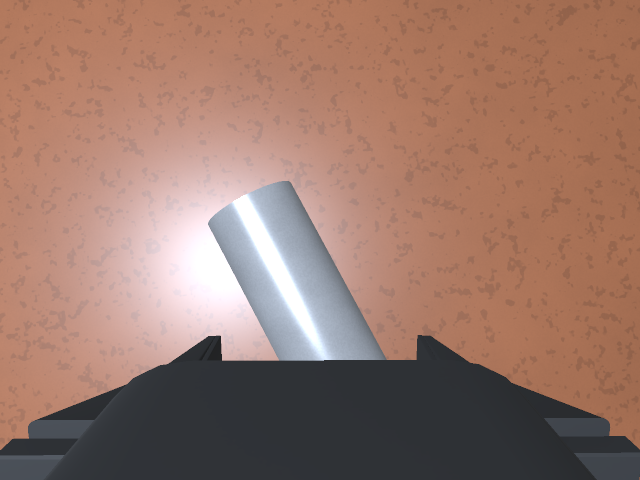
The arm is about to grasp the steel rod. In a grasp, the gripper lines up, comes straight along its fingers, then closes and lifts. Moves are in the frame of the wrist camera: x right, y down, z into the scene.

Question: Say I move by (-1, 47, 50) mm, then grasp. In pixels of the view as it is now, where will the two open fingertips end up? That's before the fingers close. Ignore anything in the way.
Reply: (245, 432) and (389, 432)

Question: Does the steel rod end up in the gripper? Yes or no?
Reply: No

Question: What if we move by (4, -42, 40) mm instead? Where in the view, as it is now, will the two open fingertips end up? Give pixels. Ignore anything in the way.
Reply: (254, 227) and (406, 226)
